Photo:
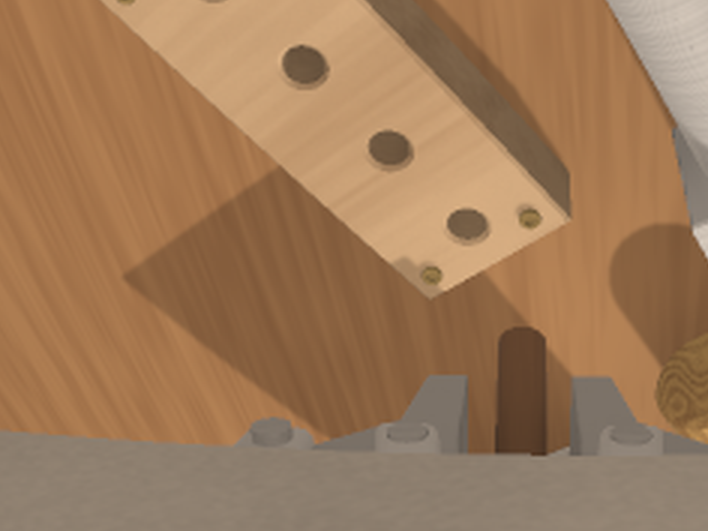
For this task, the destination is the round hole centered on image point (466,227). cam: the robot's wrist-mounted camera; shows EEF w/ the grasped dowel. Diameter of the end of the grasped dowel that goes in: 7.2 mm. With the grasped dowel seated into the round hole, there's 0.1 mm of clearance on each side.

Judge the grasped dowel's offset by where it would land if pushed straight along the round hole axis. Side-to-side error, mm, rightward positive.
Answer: 10.0 mm
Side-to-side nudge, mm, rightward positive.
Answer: -10.0 mm
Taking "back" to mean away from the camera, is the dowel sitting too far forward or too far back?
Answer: too far forward
